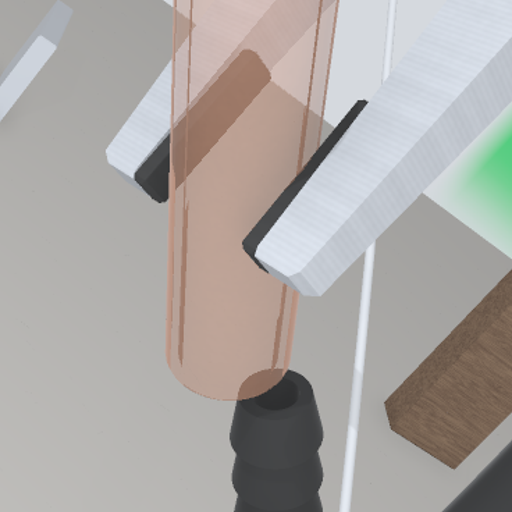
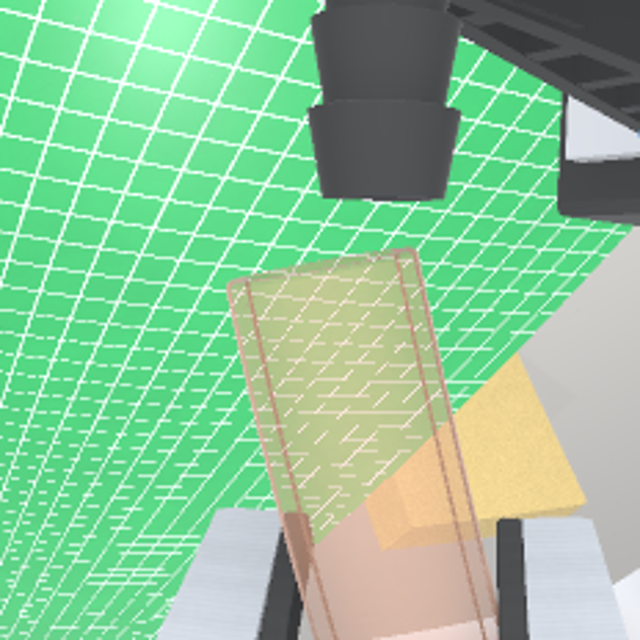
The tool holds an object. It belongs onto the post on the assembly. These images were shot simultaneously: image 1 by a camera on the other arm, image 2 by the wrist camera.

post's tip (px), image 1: (275, 393)
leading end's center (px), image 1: (228, 350)
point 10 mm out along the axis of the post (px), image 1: (274, 325)
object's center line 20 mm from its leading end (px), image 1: (238, 225)
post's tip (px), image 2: (383, 198)
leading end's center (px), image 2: (320, 265)
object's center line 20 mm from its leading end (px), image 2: (376, 511)
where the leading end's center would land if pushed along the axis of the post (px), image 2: (321, 199)
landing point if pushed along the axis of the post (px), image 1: (230, 383)

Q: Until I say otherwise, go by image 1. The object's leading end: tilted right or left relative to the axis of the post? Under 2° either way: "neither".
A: left

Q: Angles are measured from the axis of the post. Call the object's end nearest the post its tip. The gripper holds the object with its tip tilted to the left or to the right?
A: The tip is tilted to the left.

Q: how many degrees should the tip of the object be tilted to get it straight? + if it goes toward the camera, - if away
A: +11°

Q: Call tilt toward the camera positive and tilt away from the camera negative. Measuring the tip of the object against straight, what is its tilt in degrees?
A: -11°

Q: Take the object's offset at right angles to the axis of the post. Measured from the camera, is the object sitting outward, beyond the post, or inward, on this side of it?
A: Outward

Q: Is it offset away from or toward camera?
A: Away
